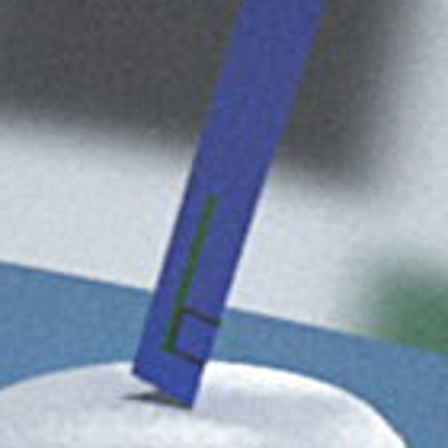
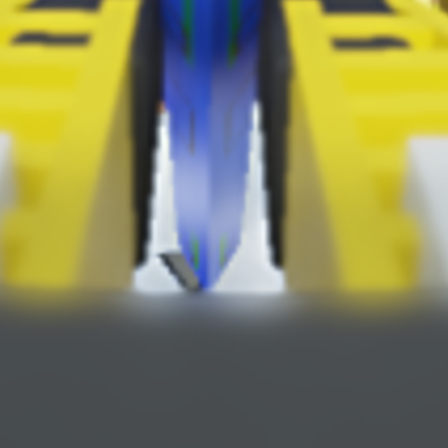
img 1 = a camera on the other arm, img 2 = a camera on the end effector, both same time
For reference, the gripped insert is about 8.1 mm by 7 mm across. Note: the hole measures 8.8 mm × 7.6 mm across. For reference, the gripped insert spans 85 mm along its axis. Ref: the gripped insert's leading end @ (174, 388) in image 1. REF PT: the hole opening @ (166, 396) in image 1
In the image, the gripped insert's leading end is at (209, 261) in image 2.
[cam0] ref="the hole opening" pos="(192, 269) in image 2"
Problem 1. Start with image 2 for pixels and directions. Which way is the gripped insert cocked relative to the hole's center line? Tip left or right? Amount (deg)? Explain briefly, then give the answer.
Tip at (209, 261)
50 mm back along its center line: (210, 112)
If it were straight, that would be at (222, 270)
The difference has a component of 12.6 px left
At about 11.9 px/mm, that's 12.6 / 11.9 = 1.1 mm
Its back end leans asin(1.1 / 50) = 1° that way, so its tip points right
Answer: right, 1°
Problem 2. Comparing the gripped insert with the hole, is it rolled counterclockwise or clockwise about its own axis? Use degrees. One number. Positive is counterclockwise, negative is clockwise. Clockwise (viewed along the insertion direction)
-7
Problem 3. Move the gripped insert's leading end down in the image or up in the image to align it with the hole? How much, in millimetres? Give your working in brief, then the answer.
Tip at (209, 261), hole at (192, 269)
Gap along the axis ≈ 1.5 mm
Pushed straight in, it lands at (208, 261)
Its miss has a component of 8.0 px up in the image
Scale that way ≈ 7.54 px/mm
Offset = 8.0 / 7.54 = 1.1 mm
Answer: down, 1.1 mm
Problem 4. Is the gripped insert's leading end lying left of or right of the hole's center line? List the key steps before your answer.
Tip at (209, 261), hole at (192, 269)
Gap along the axis ≈ 1.5 mm
Pushed straight in, it lands at (208, 261)
Its miss has a component of 16.4 px right
Scale that way ≈ 7.76 px/mm
Offset = 16.4 / 7.76 = 2.1 mm
Answer: right
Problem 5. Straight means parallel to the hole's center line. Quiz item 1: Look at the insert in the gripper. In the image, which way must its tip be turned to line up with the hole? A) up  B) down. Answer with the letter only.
A
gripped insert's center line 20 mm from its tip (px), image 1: (235, 193)
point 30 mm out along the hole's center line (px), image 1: (168, 95)
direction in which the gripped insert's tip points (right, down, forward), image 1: [-0.29, 0.90, 0.33]
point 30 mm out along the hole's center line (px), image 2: (194, 275)
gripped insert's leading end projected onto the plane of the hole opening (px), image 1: (174, 403)
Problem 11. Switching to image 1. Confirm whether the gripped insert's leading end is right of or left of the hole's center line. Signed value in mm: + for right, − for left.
0.8
